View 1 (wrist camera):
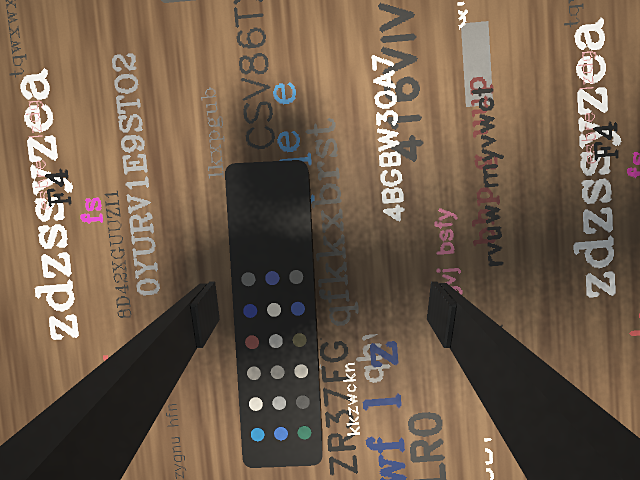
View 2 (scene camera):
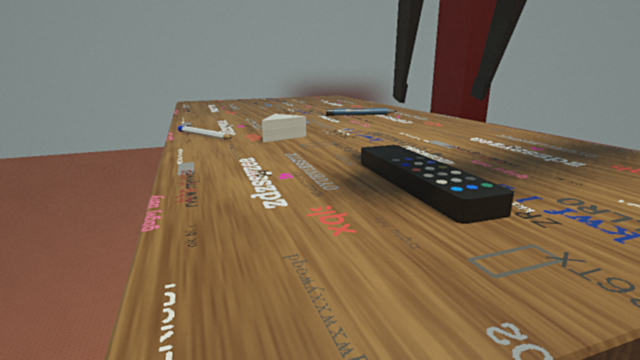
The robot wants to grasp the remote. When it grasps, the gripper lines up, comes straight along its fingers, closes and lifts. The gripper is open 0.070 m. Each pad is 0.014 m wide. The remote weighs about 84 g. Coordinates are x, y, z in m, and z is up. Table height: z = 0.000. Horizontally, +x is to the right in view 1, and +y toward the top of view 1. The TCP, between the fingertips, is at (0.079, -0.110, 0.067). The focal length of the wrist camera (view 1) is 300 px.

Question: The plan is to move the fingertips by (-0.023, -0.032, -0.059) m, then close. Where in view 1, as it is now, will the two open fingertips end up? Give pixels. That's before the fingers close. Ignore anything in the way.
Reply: (215, 333) and (345, 333)

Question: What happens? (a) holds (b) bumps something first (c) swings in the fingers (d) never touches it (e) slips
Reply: a

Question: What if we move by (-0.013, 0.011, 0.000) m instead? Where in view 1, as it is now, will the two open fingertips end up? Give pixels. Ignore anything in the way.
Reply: (177, 267) and (388, 267)

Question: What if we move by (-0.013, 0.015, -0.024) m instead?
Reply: (205, 250) and (376, 250)

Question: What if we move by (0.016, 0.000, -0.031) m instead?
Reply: (279, 283) and (439, 283)

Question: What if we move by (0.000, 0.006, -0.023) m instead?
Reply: (237, 273) and (408, 272)

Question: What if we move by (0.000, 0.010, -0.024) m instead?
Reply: (237, 262) and (408, 262)

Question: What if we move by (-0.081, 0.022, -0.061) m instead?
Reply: (106, 231) and (237, 231)

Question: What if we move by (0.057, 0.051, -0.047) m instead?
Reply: (367, 171) and (514, 171)
